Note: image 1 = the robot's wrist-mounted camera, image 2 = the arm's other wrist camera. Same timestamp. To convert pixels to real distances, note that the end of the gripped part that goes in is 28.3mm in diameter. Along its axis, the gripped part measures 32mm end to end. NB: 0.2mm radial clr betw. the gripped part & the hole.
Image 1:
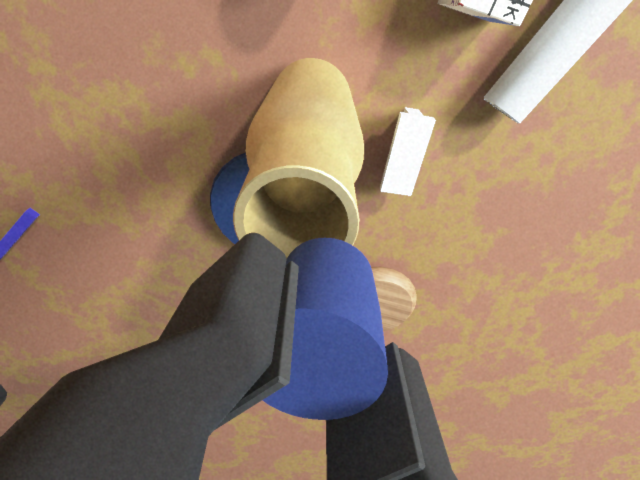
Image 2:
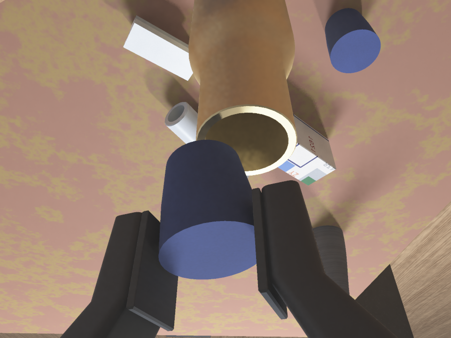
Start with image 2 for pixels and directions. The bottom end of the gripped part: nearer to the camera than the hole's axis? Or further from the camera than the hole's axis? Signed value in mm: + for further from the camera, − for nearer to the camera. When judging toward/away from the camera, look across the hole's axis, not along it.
2.9

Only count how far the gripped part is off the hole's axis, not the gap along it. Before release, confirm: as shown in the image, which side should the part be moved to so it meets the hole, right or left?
Right

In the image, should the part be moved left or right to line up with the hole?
Right

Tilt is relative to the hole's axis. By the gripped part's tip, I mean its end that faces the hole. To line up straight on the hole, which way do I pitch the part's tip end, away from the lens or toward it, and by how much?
Toward the lens, 3.4°

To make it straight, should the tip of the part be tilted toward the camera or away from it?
The tip should be tilted 3.4° toward the camera.
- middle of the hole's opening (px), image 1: (296, 225)
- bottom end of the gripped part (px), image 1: (327, 277)
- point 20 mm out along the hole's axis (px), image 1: (290, 271)
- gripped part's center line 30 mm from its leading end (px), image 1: (312, 359)
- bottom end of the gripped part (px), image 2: (203, 167)
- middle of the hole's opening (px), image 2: (246, 144)
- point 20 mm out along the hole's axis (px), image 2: (248, 191)
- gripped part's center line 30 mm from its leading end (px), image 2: (213, 245)
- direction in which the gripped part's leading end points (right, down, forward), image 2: [-0.14, -0.72, 0.68]
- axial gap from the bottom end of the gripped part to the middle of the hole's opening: 7.8 mm
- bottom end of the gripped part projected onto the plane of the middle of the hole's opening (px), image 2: (204, 150)
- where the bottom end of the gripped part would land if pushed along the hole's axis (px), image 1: (327, 260)
